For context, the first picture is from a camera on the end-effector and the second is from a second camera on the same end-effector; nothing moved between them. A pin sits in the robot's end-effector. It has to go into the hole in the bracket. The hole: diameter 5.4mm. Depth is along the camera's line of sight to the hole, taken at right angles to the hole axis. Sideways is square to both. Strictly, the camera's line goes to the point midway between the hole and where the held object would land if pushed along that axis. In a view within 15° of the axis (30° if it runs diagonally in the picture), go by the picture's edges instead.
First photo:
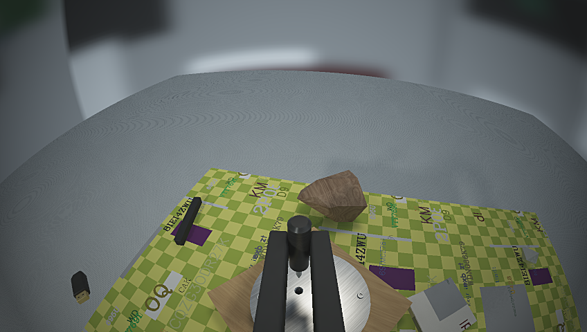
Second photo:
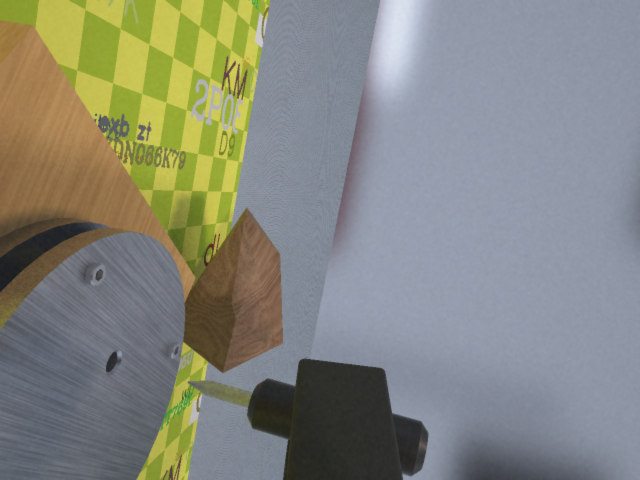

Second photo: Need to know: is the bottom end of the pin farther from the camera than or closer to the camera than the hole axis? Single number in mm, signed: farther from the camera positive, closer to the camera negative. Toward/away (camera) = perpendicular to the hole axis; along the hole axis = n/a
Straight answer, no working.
0.6

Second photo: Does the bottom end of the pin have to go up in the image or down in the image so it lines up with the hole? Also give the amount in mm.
0.4 mm down

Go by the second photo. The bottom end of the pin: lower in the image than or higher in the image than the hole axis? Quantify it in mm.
0.4 mm higher
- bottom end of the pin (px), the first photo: (298, 277)
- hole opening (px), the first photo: (298, 290)
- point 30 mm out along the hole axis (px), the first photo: (298, 272)
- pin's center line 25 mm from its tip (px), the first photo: (299, 259)
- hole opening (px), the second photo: (114, 362)
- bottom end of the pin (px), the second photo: (188, 382)
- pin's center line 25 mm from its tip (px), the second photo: (279, 408)
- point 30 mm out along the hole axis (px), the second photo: (218, 392)
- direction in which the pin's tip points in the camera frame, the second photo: [-0.96, -0.21, 0.18]
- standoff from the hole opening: 21.1 mm
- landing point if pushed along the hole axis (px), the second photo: (115, 361)
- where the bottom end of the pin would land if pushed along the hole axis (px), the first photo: (298, 289)
